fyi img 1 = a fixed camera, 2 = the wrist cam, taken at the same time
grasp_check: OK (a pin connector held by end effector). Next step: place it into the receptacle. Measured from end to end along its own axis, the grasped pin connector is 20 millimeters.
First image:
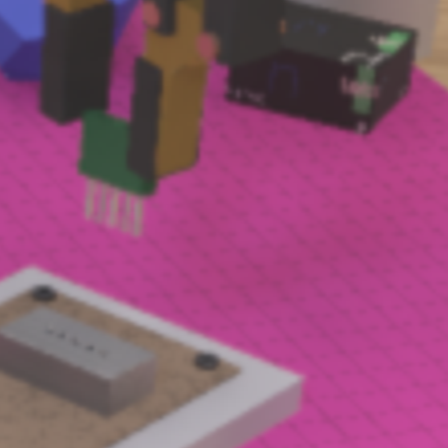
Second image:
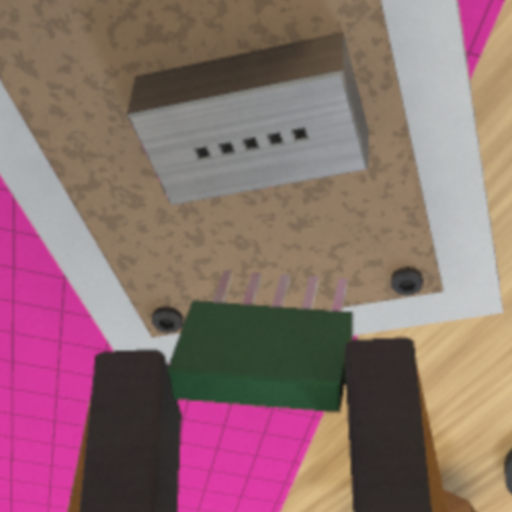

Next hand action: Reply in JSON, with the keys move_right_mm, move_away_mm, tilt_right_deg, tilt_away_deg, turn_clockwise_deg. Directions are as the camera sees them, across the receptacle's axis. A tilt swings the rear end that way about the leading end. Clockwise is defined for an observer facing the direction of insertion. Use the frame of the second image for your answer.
{"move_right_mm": -5.8, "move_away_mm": 2.3, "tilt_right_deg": 7, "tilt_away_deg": 7, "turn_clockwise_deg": -12}
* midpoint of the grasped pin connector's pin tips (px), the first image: (111, 226)
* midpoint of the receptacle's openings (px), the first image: (76, 341)
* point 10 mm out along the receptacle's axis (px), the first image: (79, 296)
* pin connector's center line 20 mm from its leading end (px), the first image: (123, 123)
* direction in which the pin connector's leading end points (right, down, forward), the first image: [-0.12, 0.89, 0.44]
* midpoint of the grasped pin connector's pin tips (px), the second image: (285, 278)
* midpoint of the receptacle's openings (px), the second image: (250, 144)
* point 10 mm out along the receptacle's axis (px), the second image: (245, 192)
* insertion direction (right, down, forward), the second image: [0.01, -0.83, 0.56]
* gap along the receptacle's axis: 27 mm
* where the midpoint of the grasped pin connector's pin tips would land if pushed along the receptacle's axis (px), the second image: (294, 135)
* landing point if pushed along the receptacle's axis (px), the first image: (100, 351)
